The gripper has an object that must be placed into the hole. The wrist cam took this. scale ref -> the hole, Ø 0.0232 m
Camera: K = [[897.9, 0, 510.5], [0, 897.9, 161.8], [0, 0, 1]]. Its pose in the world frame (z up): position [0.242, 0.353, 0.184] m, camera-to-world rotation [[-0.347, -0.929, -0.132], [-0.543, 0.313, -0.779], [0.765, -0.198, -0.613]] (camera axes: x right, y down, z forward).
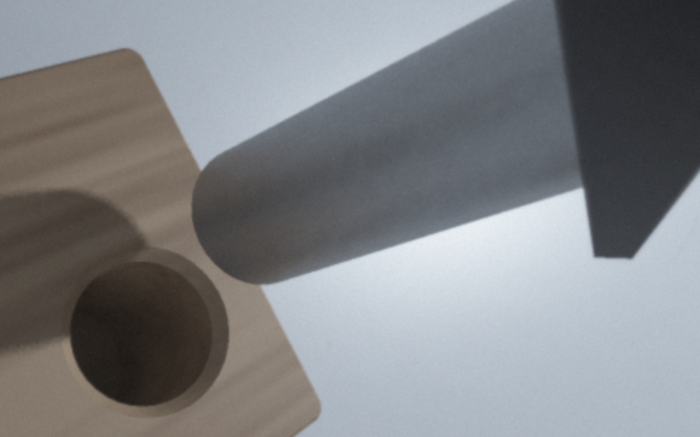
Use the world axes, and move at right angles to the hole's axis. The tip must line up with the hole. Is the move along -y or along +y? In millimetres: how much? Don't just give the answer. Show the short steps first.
Move toward the bottom of the picture ≈ 9.0 mm, along [-0.99, 0.01, 0.13]
Move to the far side ≈ -15.5 mm, along [-0.01, -1.00, 0.00]
y: 9.0 × 0.01 + -15.5 × -1.0 = 15.6 mm
Final answer: +y, 15.6 mm

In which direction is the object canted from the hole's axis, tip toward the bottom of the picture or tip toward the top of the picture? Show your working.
Tip at (252, 216)
50 mm back along its center line: (464, 129)
If it were straight, that would be at (464, 104)
The difference has a component of 22.8 px toward the bottom of the picture
At about 8.03 px/mm, that's 22.8 / 8.03 = 2.8 mm
Its tail end leans asin(2.8 / 50) = 3° that way, so its tip points toward the top of the picture
Final answer: Up

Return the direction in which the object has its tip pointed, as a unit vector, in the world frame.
[-0.08, -0.04, -1.00]

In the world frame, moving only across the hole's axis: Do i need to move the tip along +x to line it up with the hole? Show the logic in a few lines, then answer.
Move toward the bottom of the picture ≈ 9.0 mm, along [-0.99, 0.01, 0.13]
Move to the far side ≈ -15.5 mm, along [-0.01, -1.00, 0.00]
x: 9.0 × -0.99 + -15.5 × -0.01 = -8.8 mm
Final answer: No

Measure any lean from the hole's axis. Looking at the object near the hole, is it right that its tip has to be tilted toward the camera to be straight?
Yes

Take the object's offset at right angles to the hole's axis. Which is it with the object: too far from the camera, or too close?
Too far from the camera, 15.5 mm.

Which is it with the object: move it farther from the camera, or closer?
Move it closer to the camera, 15.5 mm.

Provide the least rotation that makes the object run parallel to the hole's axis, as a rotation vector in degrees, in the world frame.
[2, 3, 0]

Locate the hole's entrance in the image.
(150, 329)

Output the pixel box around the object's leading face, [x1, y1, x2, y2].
[196, 159, 302, 275]

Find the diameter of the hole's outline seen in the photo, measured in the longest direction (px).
146 px

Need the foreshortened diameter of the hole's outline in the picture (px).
142 px

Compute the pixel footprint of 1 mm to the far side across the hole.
6.1

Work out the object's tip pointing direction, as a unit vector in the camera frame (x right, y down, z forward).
[-0.71, 0.26, 0.65]

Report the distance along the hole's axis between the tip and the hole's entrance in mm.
15.3 mm

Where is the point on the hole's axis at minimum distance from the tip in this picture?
(198, 308)

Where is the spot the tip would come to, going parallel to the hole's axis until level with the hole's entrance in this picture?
(204, 242)

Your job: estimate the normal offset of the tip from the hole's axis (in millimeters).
17.9 mm
